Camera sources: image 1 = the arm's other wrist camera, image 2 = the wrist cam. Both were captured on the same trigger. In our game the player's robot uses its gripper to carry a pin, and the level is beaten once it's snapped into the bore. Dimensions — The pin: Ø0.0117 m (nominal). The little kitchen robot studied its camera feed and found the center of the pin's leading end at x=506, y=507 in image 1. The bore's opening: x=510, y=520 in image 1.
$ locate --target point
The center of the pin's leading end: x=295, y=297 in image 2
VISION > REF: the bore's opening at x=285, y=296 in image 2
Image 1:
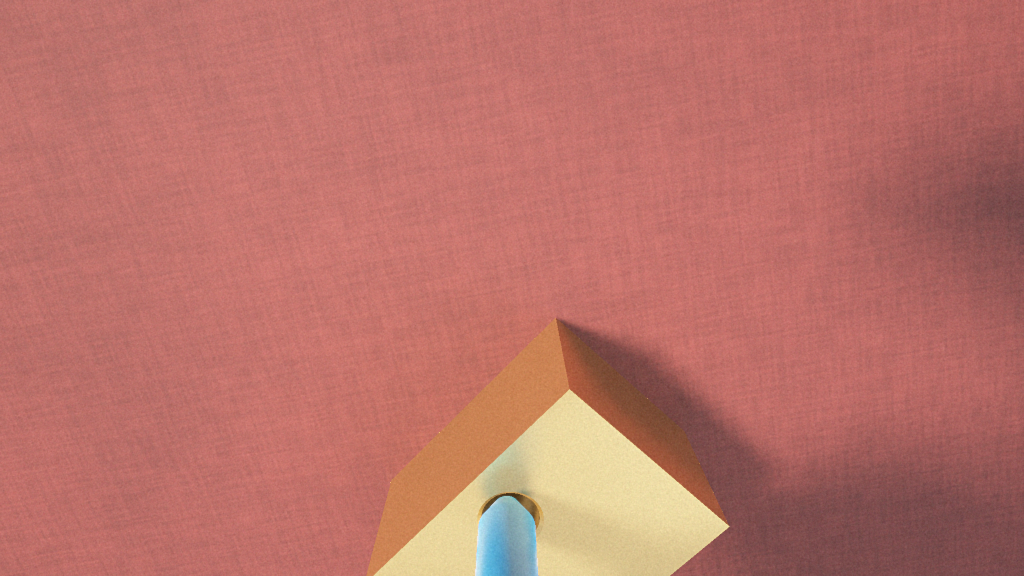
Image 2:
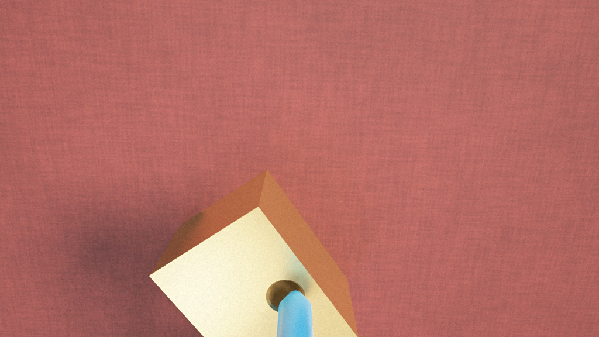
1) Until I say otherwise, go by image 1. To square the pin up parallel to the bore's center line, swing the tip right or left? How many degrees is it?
0°
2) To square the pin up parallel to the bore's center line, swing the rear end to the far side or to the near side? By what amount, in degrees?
0°
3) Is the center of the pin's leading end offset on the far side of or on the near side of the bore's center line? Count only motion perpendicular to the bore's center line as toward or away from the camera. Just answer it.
Near side
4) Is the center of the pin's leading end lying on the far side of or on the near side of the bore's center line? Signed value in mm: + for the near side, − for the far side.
3.6
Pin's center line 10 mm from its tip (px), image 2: x=295, y=314
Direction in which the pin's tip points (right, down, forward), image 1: [0.00, -0.32, 0.95]
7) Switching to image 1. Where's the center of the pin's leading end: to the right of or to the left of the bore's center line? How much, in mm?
Left, 0.8 mm
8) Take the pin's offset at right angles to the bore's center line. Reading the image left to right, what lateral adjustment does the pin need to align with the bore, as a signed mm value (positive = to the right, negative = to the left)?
+0.8 mm
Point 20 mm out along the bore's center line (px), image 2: x=283, y=334
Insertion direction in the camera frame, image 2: [0.01, -0.31, 0.95]
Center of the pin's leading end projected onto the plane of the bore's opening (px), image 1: x=506, y=506
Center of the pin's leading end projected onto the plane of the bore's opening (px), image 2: x=295, y=296
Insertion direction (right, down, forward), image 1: [0.00, -0.32, 0.95]
